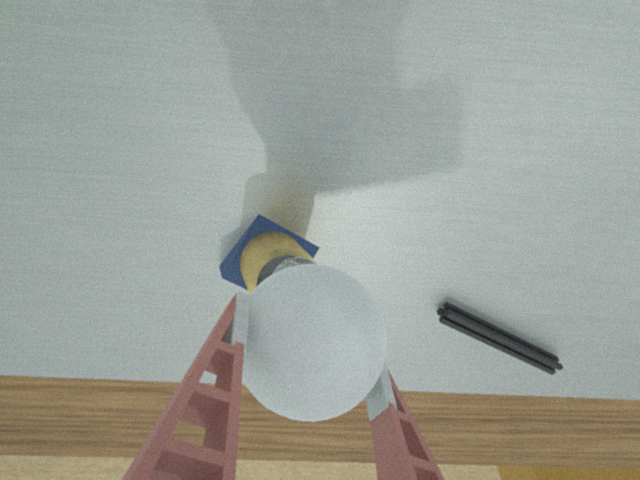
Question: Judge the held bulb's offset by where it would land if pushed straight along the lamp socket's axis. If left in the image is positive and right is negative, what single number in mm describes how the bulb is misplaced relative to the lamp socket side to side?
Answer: -5 mm
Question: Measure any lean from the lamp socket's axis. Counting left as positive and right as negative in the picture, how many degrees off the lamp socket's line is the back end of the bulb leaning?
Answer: 9°
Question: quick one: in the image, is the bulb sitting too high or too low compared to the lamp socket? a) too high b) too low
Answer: a
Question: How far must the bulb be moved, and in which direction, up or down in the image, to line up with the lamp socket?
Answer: 1 mm down
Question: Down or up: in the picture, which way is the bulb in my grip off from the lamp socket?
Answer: up
